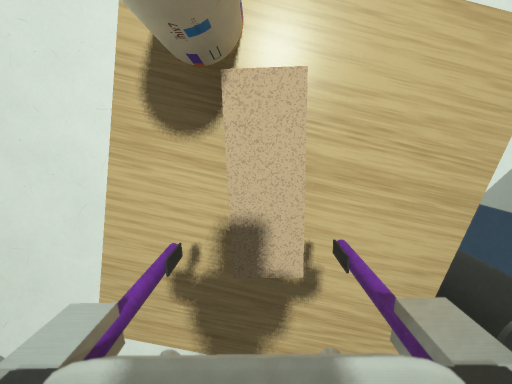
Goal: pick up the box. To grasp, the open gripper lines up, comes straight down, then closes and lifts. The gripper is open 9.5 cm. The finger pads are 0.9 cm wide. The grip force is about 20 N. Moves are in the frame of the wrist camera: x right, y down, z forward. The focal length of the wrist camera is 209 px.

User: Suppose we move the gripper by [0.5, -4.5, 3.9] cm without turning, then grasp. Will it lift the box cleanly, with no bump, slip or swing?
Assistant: Yes.

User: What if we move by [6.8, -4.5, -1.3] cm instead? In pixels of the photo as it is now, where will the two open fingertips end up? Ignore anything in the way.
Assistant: [292, 177] and [461, 172]

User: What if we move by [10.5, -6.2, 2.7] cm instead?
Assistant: [331, 158] and [458, 154]

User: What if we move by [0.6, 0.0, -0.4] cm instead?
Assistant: [189, 251] and [344, 247]

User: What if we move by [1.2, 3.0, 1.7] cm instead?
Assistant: [206, 284] and [340, 282]
